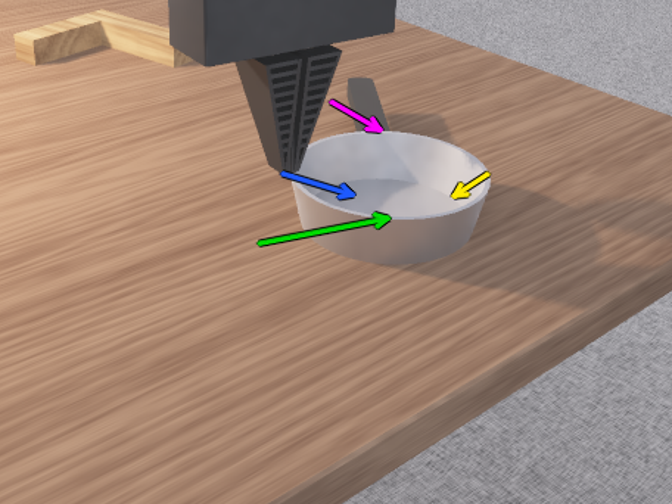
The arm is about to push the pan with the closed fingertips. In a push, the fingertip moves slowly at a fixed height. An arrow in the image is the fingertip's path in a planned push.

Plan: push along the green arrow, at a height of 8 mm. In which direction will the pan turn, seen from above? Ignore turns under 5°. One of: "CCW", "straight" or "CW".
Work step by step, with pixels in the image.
The push goes from (259, 243) to (387, 218).
In the image, it goes mostly right.
The center of mass is at (385, 196). Projected to the push's height, it's at (385, 202).
The push's line passes below the center of mass.
Pushing right, below the center of mass, turns it counterclockwise.
Answer: CCW
